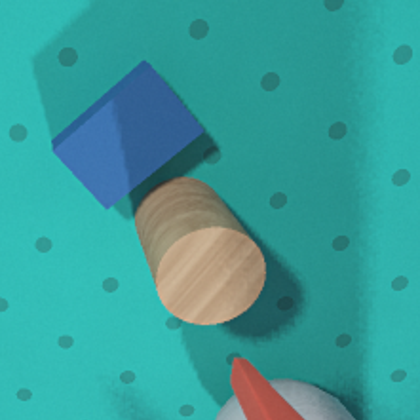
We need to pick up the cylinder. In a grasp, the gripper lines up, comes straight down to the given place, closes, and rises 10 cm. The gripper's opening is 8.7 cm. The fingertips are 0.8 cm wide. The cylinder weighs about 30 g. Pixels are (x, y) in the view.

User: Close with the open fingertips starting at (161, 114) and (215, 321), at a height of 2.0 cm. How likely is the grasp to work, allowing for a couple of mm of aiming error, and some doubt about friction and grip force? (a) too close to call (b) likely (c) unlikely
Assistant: b
